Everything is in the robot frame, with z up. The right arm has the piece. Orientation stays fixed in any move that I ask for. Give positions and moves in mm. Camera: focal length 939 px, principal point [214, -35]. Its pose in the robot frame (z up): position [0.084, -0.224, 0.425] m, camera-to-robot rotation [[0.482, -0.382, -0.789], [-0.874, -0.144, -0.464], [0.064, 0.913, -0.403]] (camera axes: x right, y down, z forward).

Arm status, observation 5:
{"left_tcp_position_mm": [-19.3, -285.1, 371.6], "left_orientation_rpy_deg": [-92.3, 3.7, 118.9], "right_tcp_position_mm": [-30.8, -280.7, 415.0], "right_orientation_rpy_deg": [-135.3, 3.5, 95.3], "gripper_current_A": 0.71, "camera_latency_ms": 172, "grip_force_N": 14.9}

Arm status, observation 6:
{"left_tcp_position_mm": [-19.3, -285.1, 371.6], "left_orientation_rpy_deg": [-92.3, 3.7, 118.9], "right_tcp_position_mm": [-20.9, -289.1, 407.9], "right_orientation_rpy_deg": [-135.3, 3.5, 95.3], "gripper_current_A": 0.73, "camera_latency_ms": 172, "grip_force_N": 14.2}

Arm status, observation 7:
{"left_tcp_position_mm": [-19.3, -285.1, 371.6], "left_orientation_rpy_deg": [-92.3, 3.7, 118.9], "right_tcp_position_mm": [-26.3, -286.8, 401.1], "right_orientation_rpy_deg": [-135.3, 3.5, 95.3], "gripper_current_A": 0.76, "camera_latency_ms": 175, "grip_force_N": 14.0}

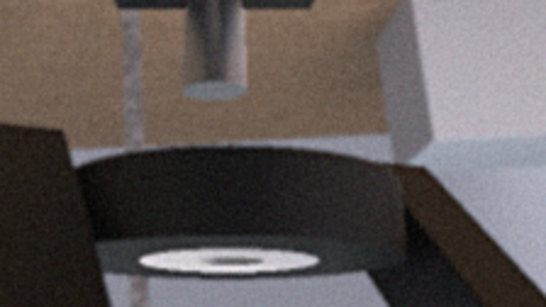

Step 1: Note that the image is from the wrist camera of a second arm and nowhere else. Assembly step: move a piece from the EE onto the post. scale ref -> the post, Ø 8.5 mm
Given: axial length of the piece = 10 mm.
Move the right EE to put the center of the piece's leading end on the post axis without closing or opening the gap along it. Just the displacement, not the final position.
[-0.5, 1.8, -0.1]
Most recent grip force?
14.0 N
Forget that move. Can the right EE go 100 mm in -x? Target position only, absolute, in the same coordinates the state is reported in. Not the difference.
[-126.3, -286.8, 401.1]
